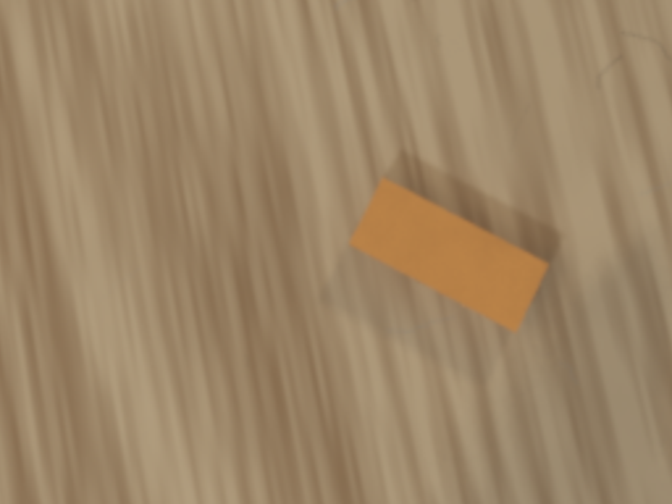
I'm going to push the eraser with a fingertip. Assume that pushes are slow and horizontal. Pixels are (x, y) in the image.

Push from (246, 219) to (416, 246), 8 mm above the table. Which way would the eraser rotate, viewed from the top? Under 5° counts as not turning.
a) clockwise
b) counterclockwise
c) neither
c
